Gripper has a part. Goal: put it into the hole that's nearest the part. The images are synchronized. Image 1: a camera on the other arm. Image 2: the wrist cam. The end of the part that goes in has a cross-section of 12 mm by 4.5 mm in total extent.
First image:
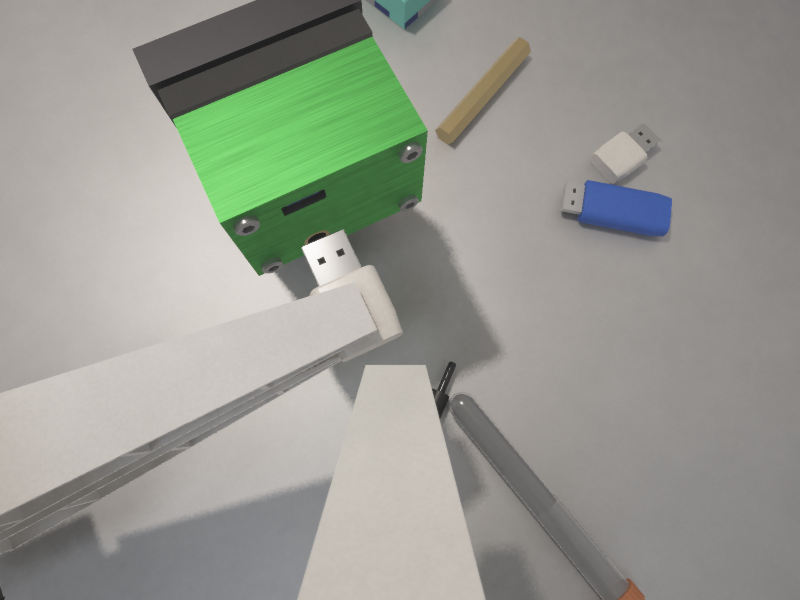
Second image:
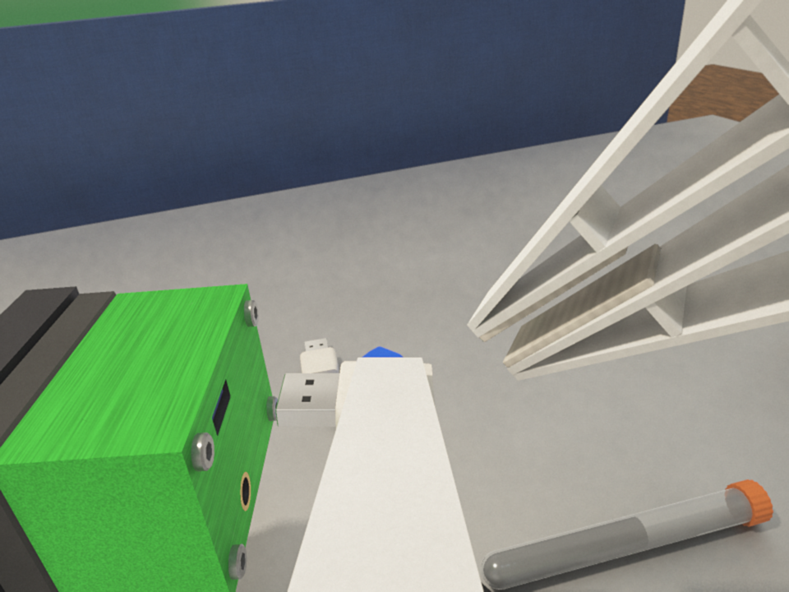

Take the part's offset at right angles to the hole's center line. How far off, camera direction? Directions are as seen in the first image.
0.9 mm too close to the camera.

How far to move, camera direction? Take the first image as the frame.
0.9 mm away from the camera.

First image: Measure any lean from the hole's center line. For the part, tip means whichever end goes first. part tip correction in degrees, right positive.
-2

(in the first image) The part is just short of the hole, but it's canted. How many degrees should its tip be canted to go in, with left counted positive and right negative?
+2°

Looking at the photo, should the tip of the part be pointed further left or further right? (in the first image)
It should be pointed further left.

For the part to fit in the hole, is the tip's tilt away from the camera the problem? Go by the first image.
No
